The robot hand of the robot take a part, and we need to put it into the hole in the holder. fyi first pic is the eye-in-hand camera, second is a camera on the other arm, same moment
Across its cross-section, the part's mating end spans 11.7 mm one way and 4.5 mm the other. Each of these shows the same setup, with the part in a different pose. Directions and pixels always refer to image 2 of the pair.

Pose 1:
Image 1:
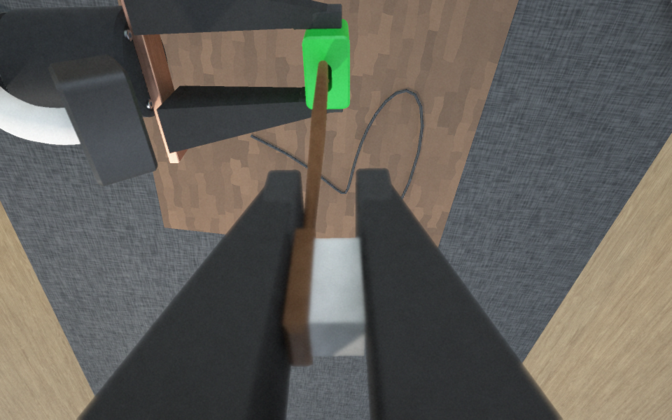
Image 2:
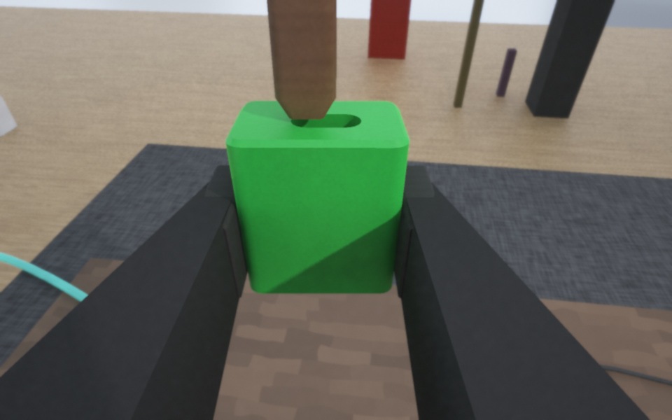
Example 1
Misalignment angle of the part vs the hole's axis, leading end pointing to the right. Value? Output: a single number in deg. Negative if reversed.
0
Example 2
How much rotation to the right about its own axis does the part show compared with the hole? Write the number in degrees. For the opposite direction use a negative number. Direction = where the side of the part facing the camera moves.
0
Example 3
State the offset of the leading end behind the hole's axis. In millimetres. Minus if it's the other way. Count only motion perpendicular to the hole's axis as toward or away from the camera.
-0.2
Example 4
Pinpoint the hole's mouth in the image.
(326, 120)
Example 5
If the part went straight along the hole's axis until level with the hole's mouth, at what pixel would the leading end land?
(306, 121)
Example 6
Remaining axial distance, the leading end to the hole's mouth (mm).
1.0 mm

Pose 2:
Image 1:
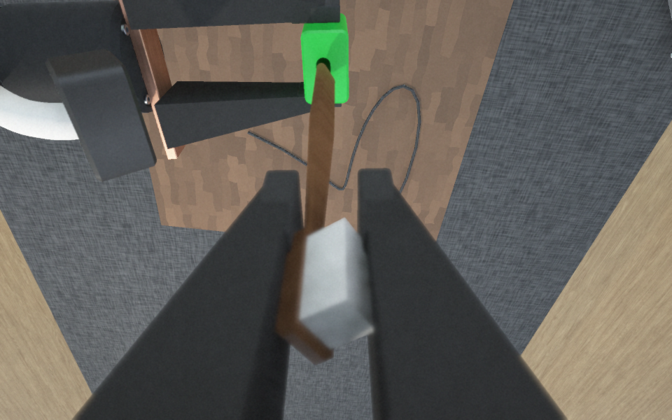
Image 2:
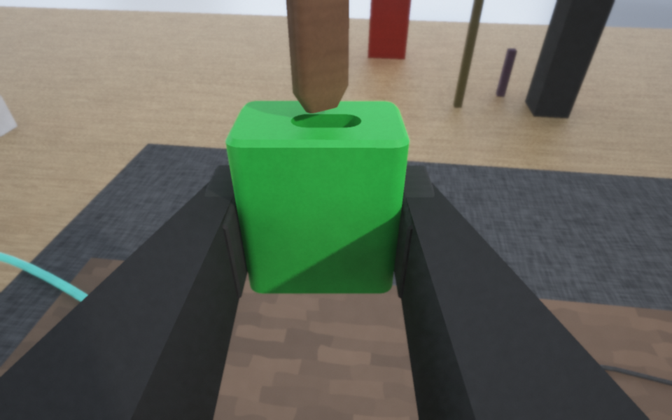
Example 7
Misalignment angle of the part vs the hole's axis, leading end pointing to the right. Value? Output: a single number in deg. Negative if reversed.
1
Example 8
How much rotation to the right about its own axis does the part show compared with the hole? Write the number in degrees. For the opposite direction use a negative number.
32
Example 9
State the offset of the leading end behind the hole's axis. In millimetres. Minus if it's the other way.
1.3
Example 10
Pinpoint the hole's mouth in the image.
(326, 120)
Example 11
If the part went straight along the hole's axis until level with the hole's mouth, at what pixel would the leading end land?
(321, 118)
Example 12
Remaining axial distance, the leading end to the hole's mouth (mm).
2.0 mm

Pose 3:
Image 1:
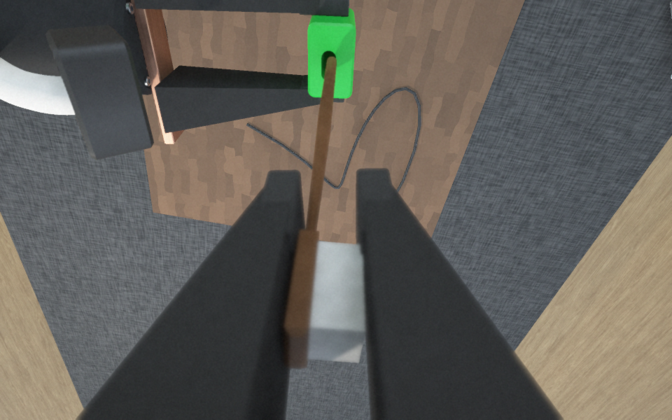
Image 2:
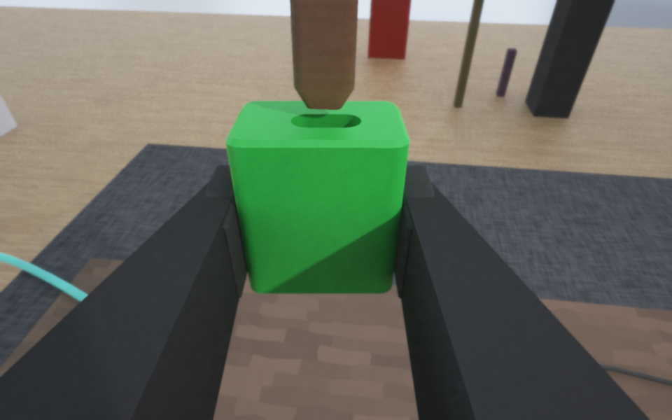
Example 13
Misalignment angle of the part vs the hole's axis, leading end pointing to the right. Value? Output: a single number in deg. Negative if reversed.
-1
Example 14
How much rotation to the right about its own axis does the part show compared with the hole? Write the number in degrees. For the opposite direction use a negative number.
-3
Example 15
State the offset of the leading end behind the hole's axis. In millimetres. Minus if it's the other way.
1.5
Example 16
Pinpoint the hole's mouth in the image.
(326, 120)
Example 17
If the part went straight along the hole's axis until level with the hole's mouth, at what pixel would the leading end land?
(324, 117)
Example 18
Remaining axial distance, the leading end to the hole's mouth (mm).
2.2 mm
